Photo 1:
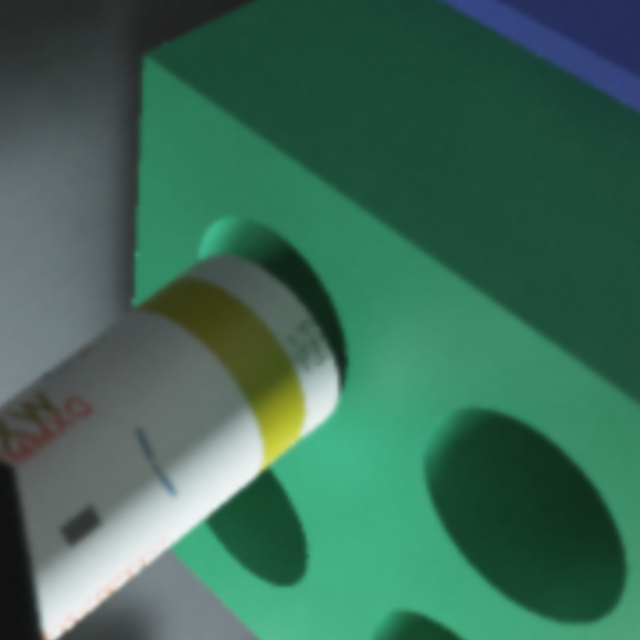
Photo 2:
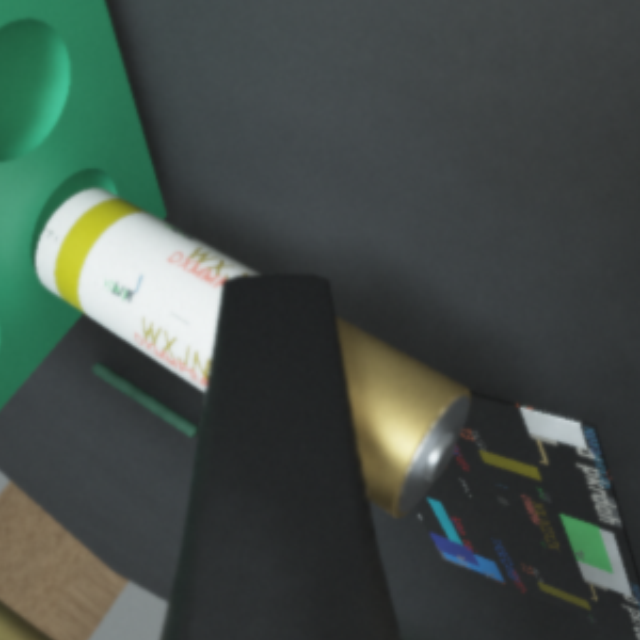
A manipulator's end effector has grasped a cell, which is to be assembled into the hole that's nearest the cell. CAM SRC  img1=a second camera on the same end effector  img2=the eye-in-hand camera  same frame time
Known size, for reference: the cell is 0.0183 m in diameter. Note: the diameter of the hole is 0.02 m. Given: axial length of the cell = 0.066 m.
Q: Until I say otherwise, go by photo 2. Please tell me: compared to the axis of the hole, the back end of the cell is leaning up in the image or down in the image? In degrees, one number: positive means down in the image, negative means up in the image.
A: 3
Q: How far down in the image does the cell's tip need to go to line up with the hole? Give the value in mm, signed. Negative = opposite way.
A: -1.7
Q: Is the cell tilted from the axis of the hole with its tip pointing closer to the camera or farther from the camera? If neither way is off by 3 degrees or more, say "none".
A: Farther
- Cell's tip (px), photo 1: (262, 337)
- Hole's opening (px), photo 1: (269, 315)
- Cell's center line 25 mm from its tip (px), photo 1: (60, 493)
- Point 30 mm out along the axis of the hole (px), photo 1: (6, 466)
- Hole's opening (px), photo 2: (75, 226)
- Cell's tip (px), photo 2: (80, 240)
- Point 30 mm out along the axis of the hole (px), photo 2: (228, 301)
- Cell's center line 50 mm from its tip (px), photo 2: (336, 394)
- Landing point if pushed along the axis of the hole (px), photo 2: (68, 234)
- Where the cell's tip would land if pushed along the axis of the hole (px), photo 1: (283, 325)
